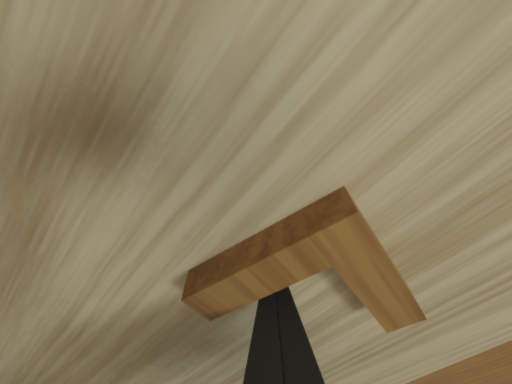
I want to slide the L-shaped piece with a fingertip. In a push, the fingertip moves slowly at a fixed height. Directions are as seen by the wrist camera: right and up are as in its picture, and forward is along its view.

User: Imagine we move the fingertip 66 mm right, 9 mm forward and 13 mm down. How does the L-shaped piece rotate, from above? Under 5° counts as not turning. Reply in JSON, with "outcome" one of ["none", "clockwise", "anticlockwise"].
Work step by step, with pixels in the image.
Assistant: The push goes from (274, 286) to (400, 306).
In the image, it goes mostly right.
The center of mass is at (316, 268).
The push's line passes below the center of mass.
Pushing right, below the center of mass, turns it counterclockwise.
Answer: {"outcome": "anticlockwise"}
